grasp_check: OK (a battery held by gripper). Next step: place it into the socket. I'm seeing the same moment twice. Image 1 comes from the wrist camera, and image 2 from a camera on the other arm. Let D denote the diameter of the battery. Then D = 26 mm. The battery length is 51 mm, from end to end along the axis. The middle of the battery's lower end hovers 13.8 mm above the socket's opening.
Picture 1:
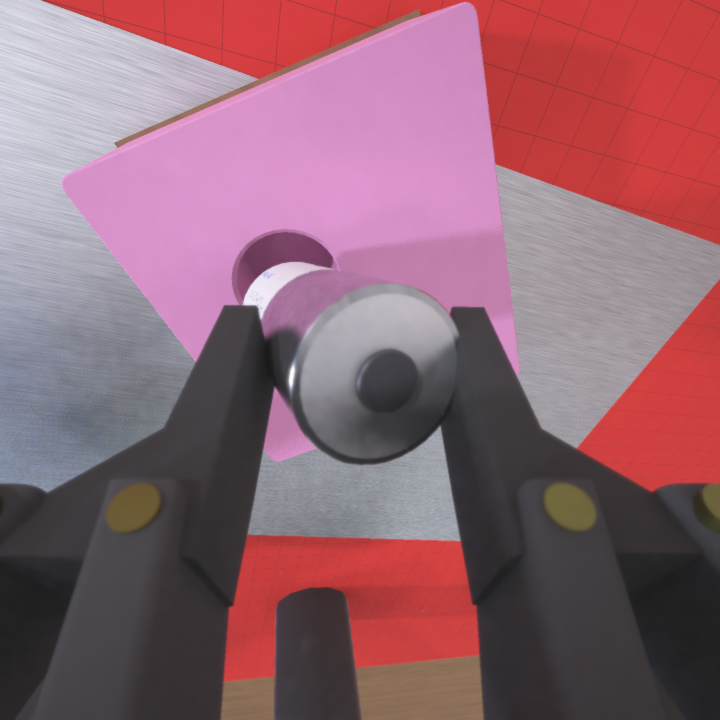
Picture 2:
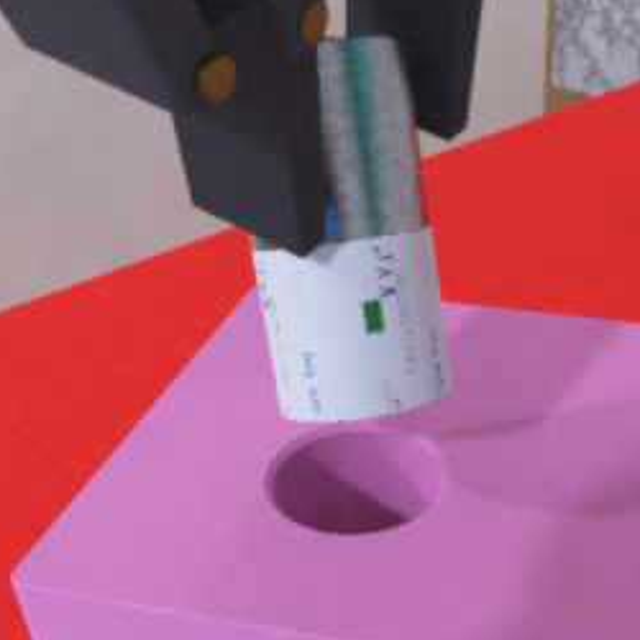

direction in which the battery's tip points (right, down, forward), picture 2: [0.13, 0.96, 0.26]
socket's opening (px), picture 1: (289, 284)
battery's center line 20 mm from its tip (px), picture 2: (346, 268)
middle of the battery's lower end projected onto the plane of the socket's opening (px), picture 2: (373, 474)
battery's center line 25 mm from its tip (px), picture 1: (328, 339)

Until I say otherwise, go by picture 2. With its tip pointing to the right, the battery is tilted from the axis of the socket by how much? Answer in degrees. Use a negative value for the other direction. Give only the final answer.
5

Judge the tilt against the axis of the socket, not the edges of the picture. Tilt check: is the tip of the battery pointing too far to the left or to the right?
right
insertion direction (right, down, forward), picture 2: [0.01, 0.80, 0.60]
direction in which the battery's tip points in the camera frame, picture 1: [-0.38, -0.28, 0.88]
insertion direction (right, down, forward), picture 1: [-0.16, -0.59, 0.79]
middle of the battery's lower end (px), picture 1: (296, 316)
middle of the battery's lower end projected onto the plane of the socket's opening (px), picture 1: (295, 291)
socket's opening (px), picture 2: (357, 474)
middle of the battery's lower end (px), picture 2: (367, 401)
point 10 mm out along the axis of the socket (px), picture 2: (353, 422)

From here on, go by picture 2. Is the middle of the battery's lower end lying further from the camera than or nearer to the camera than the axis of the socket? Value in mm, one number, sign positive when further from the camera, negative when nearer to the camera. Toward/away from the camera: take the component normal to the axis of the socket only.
-0.3

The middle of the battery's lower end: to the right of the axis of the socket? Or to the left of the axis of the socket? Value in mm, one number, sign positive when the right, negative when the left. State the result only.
2.5

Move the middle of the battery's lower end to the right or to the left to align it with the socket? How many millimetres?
2.5 mm left
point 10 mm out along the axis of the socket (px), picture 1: (289, 301)

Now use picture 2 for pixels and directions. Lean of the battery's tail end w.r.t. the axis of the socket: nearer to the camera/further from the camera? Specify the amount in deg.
22° further

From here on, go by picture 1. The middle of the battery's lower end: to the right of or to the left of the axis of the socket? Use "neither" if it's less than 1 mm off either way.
right

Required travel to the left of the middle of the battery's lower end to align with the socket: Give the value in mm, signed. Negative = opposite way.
1.4

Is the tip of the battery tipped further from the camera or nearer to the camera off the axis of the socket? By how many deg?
19° further

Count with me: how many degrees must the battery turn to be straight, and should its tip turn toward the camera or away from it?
19 degrees, toward the camera.

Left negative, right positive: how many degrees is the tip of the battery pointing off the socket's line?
-13°
